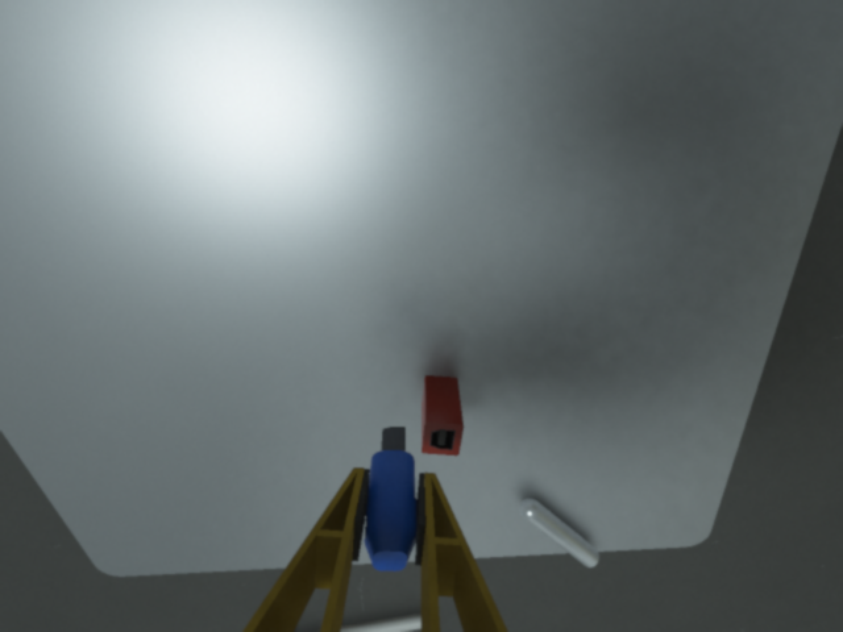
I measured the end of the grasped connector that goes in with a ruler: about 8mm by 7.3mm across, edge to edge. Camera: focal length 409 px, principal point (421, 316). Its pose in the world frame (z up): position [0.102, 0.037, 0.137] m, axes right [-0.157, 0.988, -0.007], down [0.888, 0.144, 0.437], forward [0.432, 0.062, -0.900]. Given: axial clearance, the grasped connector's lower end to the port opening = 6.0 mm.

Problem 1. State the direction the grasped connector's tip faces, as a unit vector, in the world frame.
[-0.05, -0.05, -1.00]
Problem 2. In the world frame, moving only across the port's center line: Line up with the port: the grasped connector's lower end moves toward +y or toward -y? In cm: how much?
1.7 cm +y
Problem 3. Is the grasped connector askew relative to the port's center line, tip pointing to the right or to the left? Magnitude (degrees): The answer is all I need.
3° left
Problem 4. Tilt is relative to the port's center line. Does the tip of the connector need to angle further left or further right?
Further right
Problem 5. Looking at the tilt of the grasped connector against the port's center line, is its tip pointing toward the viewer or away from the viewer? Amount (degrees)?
3° toward
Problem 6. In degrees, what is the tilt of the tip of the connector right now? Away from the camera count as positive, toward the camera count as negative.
-3°
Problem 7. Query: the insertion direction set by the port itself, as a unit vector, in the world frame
[0.00, 0.00, -1.00]
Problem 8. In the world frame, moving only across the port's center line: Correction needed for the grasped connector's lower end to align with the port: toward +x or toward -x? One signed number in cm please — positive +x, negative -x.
0.5
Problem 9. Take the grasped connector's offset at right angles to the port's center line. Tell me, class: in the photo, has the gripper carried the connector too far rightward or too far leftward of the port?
It has carried it too far leftward.
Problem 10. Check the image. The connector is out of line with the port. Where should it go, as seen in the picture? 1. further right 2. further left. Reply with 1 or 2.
1
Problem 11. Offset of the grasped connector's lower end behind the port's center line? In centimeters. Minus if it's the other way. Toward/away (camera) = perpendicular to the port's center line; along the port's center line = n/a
-0.7
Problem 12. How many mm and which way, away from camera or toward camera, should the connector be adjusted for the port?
7 mm away from the camera.
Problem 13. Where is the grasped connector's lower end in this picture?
(393, 435)
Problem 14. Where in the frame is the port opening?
(442, 439)
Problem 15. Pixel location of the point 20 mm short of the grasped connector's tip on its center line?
(391, 487)
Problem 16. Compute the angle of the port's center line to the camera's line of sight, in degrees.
43
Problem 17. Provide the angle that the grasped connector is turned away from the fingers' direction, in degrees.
12
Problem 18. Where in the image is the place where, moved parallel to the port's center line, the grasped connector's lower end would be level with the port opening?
(394, 422)
